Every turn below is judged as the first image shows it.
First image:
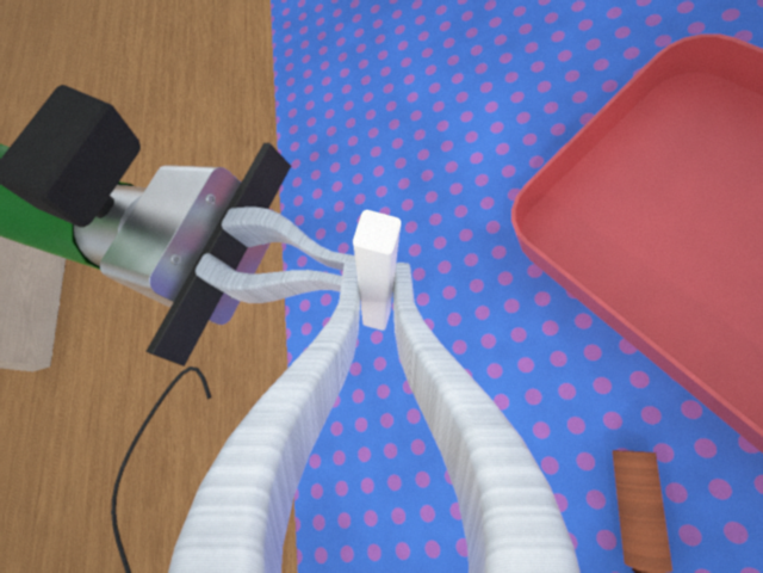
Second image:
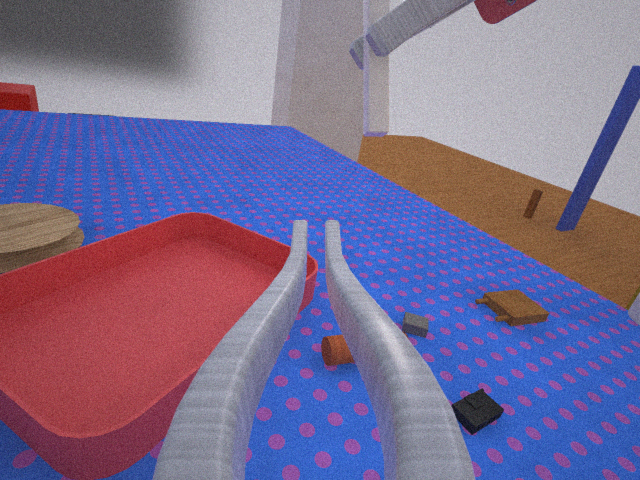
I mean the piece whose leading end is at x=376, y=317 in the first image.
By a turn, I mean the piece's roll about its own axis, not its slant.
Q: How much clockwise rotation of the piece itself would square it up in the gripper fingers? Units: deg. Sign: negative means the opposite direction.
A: -15.6
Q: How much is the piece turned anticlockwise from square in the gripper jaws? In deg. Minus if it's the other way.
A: -15.6
